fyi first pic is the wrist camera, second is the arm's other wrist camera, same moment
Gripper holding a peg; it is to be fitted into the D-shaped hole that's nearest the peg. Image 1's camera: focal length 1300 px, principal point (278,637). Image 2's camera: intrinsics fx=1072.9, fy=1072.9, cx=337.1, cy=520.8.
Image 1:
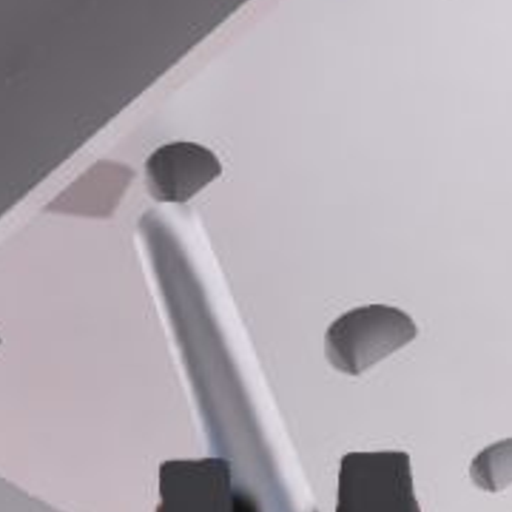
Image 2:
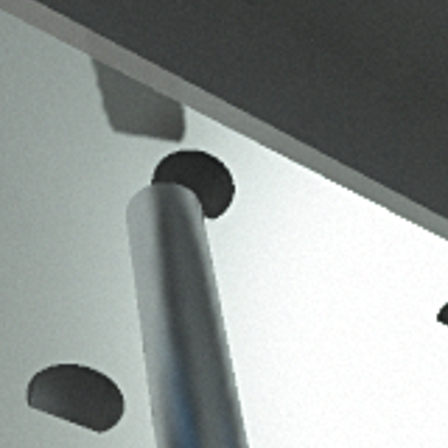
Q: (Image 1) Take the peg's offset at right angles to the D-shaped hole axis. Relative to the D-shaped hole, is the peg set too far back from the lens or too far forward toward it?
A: Too far back from the lens, 2 mm.

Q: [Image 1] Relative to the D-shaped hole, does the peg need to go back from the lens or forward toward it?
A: Forward toward the lens, 2 mm.

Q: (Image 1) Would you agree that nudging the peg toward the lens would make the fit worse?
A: No

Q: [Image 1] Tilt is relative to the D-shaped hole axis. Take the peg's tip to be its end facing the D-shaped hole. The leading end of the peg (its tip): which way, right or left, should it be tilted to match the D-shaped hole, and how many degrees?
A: Right, 8.7°

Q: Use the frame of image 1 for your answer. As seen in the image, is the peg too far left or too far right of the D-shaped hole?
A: Too far left

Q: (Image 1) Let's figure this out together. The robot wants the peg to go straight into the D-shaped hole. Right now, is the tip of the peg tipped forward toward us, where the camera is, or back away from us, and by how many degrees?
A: Back away from us, 7.4 degrees.

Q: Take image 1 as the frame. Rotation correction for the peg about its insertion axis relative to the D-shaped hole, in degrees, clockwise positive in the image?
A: +27.8

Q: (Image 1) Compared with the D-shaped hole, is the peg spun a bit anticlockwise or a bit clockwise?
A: anticlockwise

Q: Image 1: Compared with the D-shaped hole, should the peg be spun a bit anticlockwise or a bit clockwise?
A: clockwise
